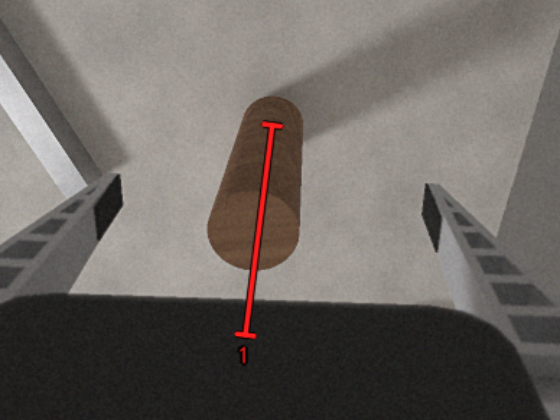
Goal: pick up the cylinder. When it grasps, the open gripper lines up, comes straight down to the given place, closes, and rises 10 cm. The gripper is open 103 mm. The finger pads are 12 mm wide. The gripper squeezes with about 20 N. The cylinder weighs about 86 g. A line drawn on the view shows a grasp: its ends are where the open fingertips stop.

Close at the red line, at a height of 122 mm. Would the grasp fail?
Yes
